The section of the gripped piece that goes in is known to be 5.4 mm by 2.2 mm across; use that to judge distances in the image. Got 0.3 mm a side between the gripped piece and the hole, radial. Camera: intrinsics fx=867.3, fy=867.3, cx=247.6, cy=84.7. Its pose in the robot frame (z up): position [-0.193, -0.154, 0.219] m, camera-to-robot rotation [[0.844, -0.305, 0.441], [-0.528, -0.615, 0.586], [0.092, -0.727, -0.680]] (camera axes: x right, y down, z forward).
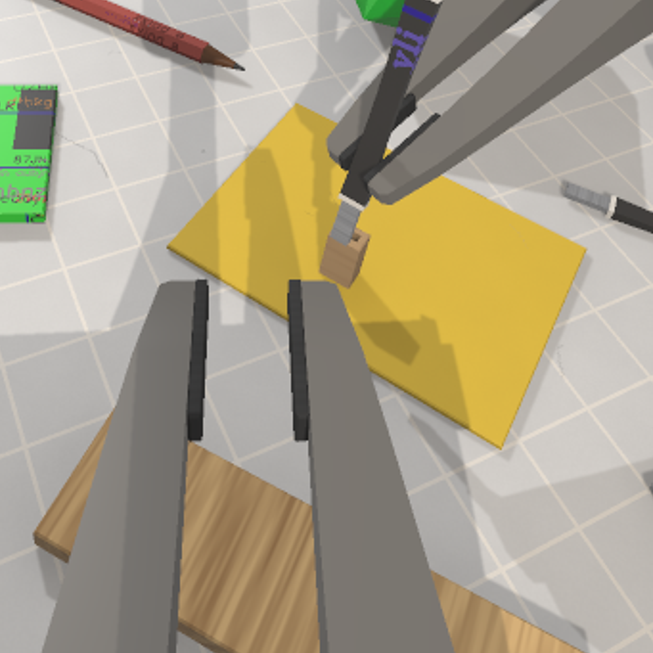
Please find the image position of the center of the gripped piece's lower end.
(339, 239)

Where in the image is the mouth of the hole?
(349, 234)

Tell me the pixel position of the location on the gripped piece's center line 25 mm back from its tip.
(363, 170)

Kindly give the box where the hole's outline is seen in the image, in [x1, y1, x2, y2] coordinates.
[338, 225, 361, 242]

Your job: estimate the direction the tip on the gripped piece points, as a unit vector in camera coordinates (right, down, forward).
[-0.19, 0.81, 0.56]

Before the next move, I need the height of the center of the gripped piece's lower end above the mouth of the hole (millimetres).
7.0

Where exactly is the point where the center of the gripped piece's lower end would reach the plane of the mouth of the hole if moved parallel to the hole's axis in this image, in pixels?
(335, 254)

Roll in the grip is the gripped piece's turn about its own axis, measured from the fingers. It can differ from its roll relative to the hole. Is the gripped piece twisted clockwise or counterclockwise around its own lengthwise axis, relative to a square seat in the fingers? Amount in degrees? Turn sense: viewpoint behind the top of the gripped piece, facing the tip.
Hard to tell from this view: probably between 2° clockwise and 28° counterclockwise. I'd look again from closer, or from another side.

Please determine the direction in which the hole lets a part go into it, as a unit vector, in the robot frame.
[0.00, 0.00, -1.00]

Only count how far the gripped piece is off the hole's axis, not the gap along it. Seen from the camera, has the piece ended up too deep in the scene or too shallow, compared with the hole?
Too shallow

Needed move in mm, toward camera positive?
-8.5 mm

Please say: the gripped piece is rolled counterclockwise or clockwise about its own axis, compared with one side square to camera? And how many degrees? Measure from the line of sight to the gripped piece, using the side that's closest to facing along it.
Unclear from this view: somewhere between 20° clockwise and 11° counterclockwise. I'd look again from closer, or from another side.

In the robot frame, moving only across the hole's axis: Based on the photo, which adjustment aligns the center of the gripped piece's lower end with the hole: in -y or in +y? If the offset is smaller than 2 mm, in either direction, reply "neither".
+y

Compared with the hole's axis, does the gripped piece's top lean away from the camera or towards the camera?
Away

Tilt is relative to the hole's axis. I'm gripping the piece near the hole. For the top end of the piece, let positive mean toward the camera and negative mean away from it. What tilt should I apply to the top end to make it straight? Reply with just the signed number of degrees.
10

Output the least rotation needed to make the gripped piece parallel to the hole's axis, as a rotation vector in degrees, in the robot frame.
[4, -9, 0]

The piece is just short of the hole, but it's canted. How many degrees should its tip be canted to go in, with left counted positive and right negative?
-3°

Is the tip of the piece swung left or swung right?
It's swung left.

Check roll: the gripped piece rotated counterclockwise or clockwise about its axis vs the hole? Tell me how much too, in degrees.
Unclear from this view: somewhere between 10° clockwise and 20° counterclockwise. A closer look or another angle would help.
